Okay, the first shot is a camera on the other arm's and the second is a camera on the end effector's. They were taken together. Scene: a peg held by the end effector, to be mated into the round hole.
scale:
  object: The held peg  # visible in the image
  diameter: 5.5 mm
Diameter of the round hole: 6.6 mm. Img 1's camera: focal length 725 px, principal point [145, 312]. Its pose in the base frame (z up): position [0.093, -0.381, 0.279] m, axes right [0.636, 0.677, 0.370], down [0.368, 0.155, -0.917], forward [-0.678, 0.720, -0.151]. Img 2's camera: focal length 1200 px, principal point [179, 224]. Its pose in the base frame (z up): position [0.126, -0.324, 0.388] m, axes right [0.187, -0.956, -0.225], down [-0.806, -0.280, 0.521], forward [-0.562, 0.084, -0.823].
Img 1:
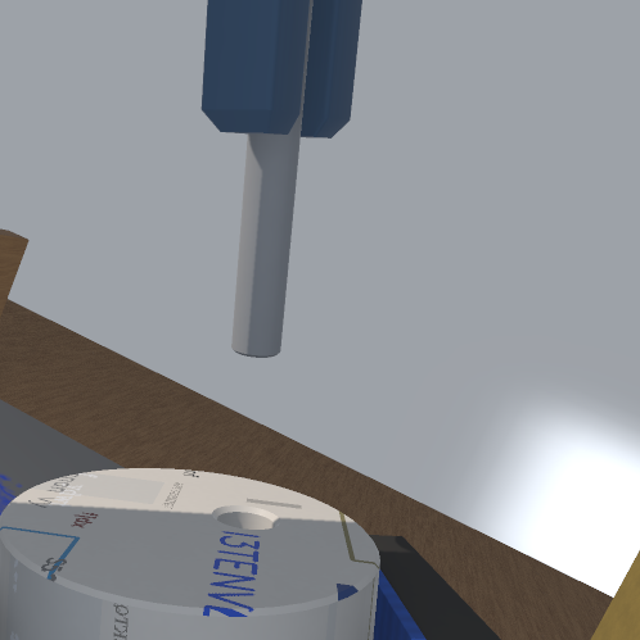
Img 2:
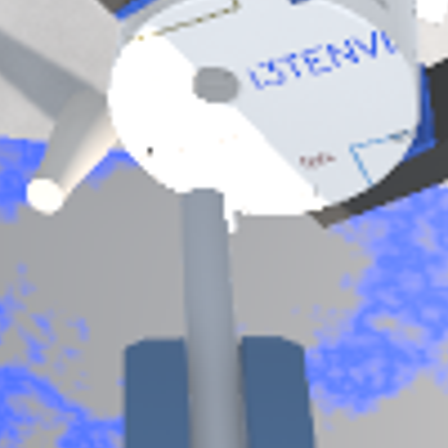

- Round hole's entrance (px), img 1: [246, 517]
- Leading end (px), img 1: [255, 351]
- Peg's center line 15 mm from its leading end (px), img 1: [266, 217]
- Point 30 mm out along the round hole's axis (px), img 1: [267, 254]
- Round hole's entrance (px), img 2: [213, 88]
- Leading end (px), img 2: [202, 200]
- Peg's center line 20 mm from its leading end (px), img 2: [210, 330]
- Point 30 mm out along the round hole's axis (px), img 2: [188, 270]
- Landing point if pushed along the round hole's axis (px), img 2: [217, 90]
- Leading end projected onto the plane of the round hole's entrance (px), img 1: [242, 517]
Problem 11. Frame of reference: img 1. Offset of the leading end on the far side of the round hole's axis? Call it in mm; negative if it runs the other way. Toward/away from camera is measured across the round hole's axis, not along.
0
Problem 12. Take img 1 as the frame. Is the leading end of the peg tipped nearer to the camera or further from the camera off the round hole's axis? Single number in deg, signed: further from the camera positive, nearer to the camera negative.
9
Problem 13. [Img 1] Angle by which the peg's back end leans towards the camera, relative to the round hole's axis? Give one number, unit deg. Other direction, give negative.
9
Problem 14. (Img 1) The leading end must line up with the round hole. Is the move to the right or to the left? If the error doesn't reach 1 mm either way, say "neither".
neither
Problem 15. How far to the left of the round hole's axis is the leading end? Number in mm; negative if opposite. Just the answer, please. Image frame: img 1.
0
